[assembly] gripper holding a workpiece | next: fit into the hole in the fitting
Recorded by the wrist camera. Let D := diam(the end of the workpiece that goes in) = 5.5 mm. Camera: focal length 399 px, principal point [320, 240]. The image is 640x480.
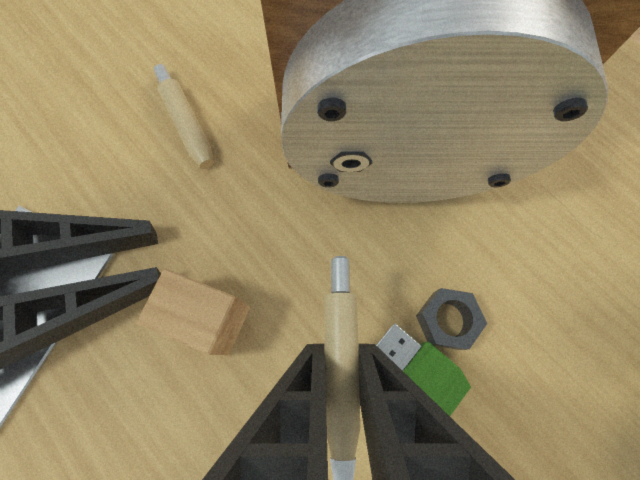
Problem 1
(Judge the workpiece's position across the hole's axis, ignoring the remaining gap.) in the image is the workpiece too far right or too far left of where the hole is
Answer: too far left
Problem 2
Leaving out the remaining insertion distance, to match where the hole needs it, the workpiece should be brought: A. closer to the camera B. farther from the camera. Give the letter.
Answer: A
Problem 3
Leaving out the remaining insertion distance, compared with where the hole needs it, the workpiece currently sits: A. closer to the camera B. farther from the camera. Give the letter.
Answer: B
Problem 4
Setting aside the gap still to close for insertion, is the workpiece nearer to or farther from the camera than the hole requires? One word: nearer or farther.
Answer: farther
